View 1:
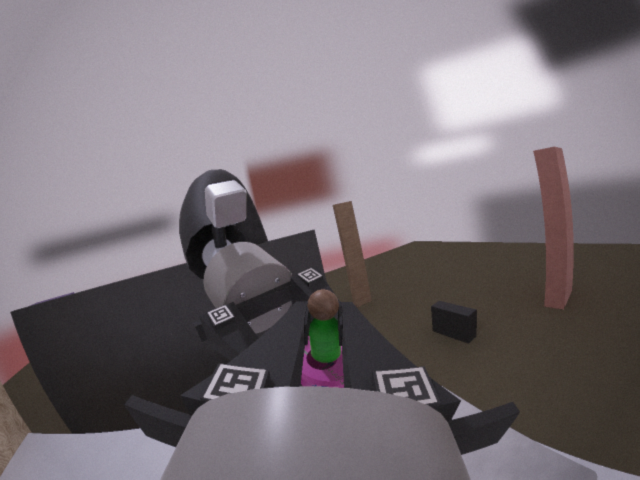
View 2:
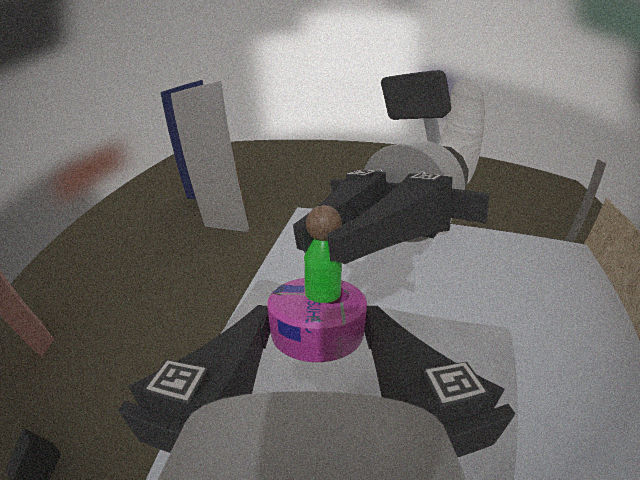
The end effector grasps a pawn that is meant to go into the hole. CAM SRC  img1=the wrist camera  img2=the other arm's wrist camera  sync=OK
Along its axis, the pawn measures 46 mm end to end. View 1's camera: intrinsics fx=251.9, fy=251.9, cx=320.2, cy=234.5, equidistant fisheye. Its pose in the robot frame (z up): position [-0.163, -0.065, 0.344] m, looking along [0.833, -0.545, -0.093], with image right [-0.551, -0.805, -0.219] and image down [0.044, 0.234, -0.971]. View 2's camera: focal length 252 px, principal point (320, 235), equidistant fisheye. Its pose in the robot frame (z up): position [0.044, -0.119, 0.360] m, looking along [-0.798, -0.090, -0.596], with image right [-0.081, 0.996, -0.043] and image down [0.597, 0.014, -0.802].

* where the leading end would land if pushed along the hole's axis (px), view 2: (322, 295)
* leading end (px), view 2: (322, 293)
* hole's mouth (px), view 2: (331, 294)

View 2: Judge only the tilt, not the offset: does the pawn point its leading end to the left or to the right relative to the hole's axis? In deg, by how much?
left, 0.6°

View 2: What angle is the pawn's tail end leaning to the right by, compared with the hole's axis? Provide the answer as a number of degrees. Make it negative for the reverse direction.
0.6
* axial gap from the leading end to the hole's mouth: 1 mm
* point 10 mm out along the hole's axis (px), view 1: (321, 347)
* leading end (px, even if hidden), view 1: (326, 351)

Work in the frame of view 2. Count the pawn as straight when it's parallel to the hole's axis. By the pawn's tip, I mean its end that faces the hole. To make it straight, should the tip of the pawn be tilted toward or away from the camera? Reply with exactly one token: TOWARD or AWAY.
TOWARD

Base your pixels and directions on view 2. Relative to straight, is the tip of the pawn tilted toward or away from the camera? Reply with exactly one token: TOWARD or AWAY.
AWAY
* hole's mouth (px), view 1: (321, 357)
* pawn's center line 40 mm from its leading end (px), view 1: (323, 302)
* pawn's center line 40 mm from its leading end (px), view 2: (323, 219)

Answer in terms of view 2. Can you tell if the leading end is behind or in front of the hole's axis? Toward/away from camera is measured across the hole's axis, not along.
in front

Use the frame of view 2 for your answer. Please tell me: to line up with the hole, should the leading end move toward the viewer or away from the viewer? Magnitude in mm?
away, 1 mm
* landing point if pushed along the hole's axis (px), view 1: (326, 353)

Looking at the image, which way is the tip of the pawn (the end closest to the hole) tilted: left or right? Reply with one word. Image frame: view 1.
right
